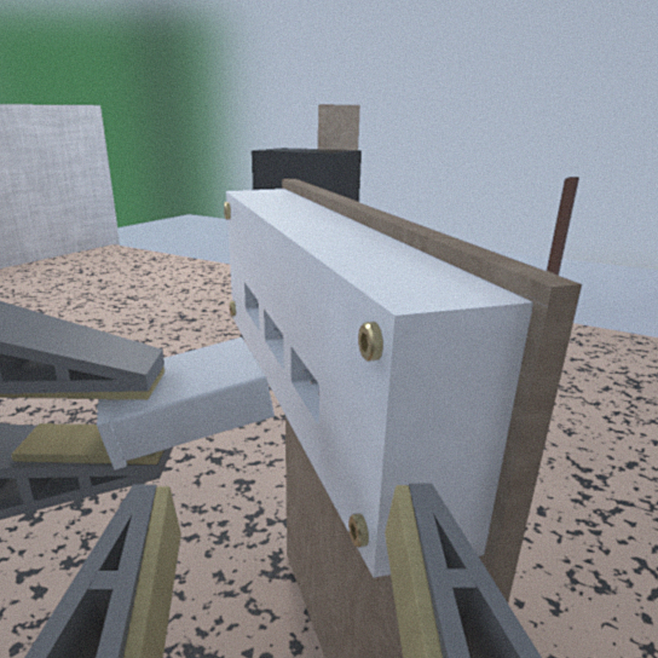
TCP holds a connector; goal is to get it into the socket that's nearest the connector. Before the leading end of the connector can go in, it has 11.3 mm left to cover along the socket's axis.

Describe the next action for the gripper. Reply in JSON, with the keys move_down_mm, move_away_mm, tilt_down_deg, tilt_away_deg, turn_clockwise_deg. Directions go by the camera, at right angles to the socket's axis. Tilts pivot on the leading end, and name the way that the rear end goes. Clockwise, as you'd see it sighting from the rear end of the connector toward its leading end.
{"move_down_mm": 2.8, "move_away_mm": 9.3, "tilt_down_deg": -9, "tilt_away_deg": -3, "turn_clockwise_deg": 0}
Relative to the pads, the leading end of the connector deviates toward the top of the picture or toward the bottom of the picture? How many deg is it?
up, 10°
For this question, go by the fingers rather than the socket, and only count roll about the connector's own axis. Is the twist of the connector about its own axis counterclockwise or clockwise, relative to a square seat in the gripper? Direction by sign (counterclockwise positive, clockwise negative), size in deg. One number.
0
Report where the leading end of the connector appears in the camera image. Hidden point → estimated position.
[257, 374]
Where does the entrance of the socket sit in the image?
[303, 383]
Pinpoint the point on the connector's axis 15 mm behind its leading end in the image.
[181, 396]
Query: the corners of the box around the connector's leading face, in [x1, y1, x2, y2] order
[241, 335, 275, 418]
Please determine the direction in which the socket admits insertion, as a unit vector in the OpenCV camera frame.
[0.97, -0.12, 0.23]
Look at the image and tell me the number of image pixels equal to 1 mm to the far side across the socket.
1.2
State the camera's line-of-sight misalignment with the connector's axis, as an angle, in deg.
83°
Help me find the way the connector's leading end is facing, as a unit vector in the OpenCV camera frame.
[0.95, -0.28, 0.17]
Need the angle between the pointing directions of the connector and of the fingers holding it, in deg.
21°
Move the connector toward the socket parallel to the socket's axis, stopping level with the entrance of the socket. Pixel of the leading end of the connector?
[314, 367]
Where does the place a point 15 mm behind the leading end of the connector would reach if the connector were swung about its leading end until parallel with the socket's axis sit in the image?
[178, 383]
